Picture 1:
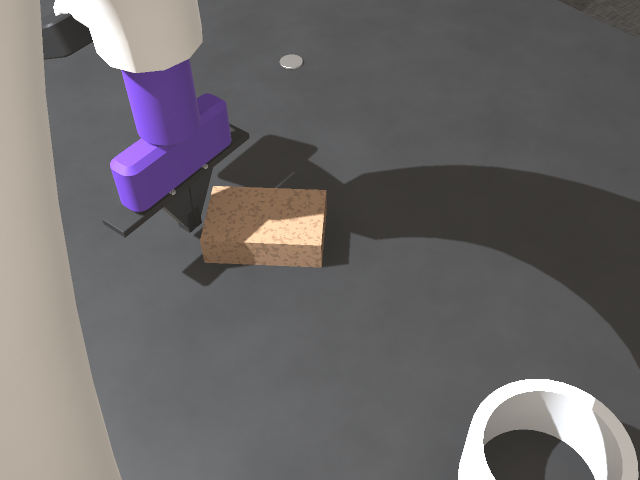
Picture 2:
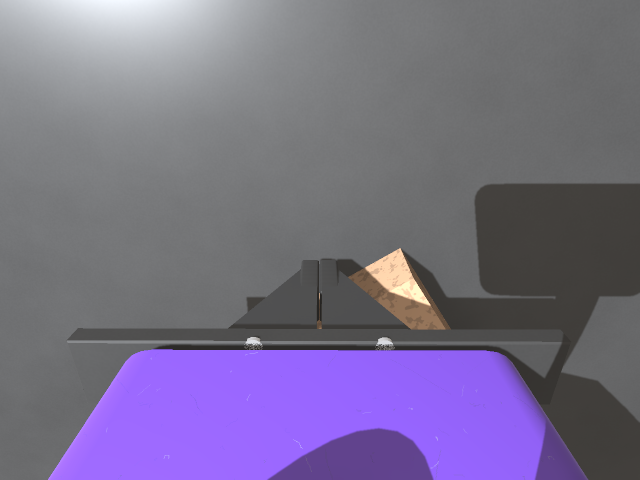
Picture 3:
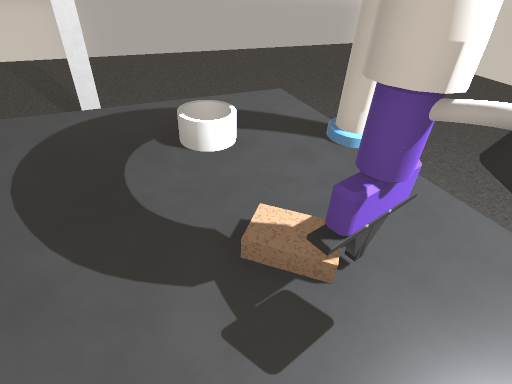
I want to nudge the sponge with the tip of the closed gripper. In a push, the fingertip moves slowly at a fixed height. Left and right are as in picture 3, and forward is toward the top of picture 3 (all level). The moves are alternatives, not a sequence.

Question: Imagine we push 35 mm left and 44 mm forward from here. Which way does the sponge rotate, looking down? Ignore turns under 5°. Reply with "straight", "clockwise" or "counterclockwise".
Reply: counterclockwise

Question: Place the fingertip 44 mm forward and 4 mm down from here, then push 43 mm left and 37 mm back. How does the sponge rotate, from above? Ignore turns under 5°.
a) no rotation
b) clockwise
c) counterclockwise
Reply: b

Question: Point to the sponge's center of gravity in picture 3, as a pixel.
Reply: (293, 240)

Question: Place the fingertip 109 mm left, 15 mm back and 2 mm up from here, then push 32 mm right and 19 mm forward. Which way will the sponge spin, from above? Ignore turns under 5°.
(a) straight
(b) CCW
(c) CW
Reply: c

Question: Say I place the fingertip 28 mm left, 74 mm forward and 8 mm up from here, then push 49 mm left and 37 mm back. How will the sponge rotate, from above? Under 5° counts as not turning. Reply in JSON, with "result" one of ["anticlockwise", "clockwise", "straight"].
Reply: {"result": "anticlockwise"}

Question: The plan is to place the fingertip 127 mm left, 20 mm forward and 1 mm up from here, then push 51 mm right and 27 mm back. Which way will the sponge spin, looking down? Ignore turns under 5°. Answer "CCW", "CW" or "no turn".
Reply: CCW

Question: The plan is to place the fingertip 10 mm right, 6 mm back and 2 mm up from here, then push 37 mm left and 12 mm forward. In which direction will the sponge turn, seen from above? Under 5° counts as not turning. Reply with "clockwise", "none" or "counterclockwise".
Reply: none

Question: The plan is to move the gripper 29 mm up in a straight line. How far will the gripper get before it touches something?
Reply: All the way

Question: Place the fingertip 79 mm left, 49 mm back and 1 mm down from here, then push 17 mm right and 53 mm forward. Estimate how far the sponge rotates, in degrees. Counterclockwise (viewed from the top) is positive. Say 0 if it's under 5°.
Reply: 0

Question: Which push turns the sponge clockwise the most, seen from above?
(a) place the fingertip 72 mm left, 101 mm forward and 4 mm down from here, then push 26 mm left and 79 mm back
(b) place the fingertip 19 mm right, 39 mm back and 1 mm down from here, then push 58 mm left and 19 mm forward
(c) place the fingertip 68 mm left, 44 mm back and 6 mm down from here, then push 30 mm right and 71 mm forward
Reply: (b)
